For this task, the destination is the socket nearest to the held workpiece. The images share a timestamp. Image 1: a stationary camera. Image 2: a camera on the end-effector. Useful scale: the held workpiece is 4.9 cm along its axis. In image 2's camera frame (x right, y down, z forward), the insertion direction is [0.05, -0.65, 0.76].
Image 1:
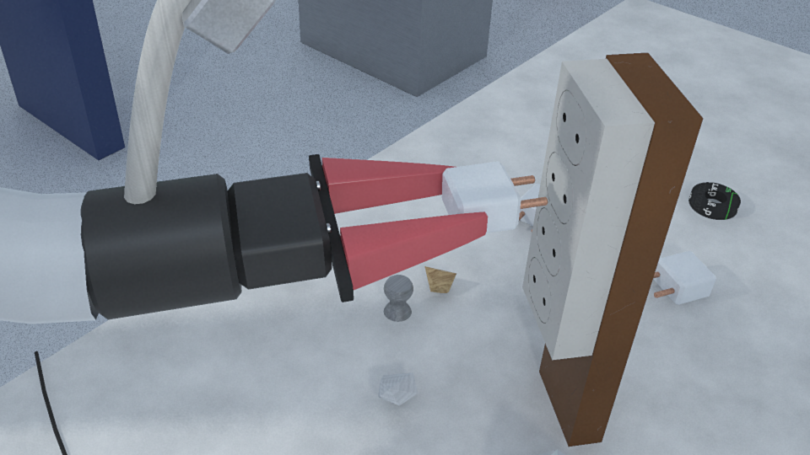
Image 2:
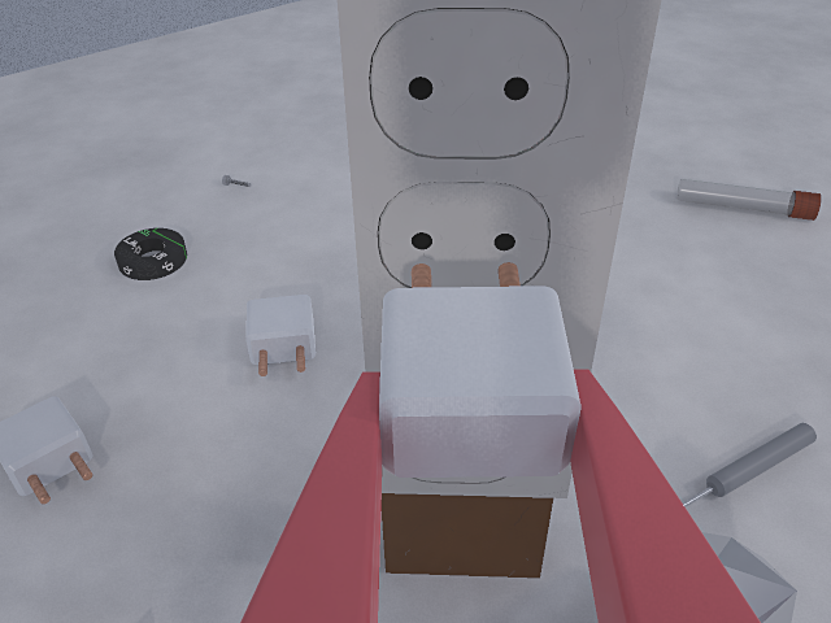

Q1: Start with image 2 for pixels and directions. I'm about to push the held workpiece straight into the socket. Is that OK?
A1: No. Tilt the held workpiece's back end 2° left and 2° to the near side, pivoting on its tip. Then push it straight in.
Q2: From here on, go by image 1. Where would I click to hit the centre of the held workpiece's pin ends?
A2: (540, 189)
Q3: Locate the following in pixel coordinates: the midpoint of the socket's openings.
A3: (559, 187)
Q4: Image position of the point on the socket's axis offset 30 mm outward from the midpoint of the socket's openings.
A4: (503, 192)
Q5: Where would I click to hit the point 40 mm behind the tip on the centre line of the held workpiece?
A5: (466, 200)
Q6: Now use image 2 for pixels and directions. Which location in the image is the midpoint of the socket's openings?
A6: (463, 241)
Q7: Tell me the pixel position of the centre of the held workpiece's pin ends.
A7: (464, 269)
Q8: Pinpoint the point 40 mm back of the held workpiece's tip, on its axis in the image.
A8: (475, 408)
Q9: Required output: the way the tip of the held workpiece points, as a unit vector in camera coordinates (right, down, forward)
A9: [0.00, -0.68, 0.73]
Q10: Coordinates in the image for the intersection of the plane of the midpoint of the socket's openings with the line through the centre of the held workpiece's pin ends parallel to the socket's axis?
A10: (464, 242)
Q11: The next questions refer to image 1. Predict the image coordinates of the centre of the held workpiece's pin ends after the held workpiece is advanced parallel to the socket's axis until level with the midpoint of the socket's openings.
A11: (559, 188)
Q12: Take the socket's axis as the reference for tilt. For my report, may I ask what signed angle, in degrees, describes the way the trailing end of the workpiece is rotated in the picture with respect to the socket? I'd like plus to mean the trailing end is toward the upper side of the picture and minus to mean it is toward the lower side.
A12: -3°
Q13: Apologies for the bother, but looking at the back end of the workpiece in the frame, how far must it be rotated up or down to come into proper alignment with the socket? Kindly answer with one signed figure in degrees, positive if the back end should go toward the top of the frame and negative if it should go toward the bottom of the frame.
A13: +3°
